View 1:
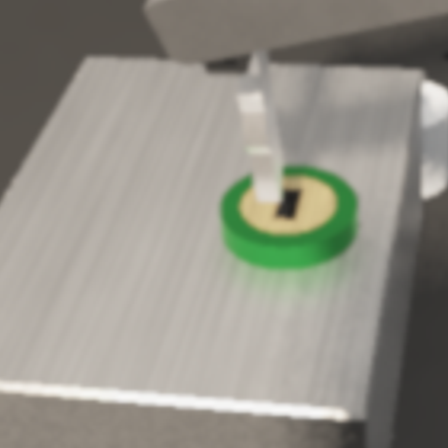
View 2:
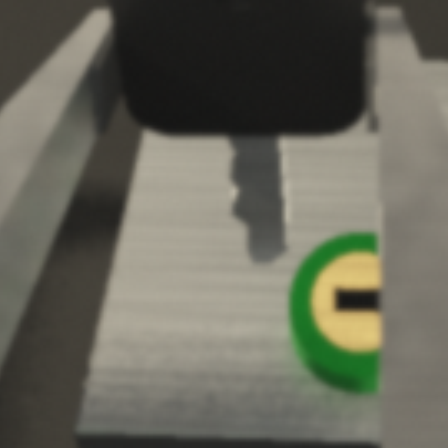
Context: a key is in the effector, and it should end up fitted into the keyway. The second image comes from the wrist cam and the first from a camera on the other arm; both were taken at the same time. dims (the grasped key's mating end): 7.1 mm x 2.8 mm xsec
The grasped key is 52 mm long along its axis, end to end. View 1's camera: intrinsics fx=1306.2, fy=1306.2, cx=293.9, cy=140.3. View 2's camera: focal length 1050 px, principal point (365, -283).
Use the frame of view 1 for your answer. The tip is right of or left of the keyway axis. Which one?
Left

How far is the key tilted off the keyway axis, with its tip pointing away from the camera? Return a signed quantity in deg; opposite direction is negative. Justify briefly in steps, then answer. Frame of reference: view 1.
If it were straight, the key would be seen about 54° from end-on
It's seen about 54° from end-on
Its top leans 54 - 54 = 0°
Answer: 0

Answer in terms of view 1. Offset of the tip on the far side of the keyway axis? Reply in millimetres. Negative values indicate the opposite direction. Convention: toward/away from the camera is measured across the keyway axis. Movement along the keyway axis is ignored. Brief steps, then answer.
View 1: tip at (270, 196), keyway at (288, 204)
View 2: tip at (262, 254), keyway at (361, 300)
Let g be the gap along the axis, d the offset away from view 1's camera, and s the offset to the right in view 1
s ≈ -2.3 mm
In view 1 it looks 1.1 mm out along the axis: 0.81 g + 0.59 d = 1.1
In view 2 it looks -12.9 mm across the axis (right is positive): 0.98 d + 0.21 s = -12.9
Solving: g = 10.6 mm, d = -12.7 mm
Answer: -12.7
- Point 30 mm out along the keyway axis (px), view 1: (275, 13)
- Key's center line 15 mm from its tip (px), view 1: (255, 97)
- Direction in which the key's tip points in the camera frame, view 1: [0.11, 0.82, 0.56]
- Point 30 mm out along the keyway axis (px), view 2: (365, 159)
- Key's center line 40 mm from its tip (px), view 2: (242, 25)
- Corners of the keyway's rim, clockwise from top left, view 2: (333, 287), (389, 289), (389, 313), (332, 311)
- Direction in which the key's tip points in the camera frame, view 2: [0.01, 0.88, 0.48]
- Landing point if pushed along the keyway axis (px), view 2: (265, 300)
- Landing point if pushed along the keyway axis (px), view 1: (275, 261)
